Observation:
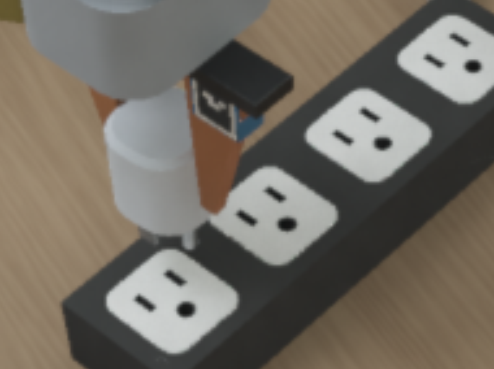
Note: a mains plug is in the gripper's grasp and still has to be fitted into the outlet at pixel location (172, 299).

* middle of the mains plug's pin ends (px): (175, 234)
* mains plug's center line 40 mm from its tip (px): (164, 143)
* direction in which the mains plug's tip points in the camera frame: [0.03, 0.58, 0.81]
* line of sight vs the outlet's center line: 39°
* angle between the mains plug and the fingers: 1°
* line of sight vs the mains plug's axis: 40°
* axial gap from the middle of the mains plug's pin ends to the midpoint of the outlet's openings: 9 mm
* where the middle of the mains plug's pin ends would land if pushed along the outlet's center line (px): (178, 254)
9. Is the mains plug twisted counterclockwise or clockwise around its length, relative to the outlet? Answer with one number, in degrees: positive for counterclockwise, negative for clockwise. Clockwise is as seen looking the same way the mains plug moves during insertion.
4
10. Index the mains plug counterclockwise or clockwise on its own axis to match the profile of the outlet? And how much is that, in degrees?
clockwise, 4°
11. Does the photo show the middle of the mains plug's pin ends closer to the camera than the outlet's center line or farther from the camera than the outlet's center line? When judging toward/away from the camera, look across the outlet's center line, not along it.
farther
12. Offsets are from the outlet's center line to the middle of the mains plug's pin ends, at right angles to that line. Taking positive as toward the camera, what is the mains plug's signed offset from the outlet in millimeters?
-17 mm
